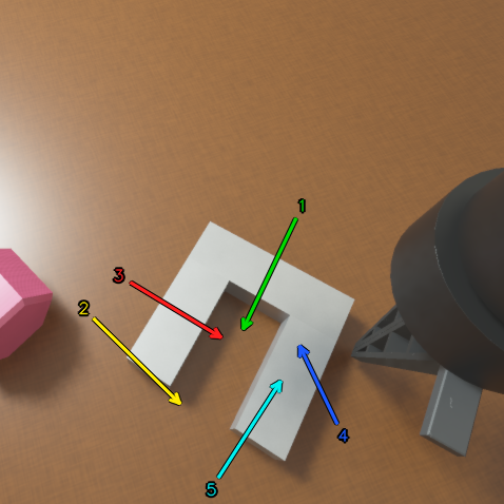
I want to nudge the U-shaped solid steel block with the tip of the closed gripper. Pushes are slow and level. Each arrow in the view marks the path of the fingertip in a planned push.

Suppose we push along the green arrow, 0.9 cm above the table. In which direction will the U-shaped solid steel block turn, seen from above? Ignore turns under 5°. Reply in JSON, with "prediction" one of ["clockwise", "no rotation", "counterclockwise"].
{"prediction": "no rotation"}
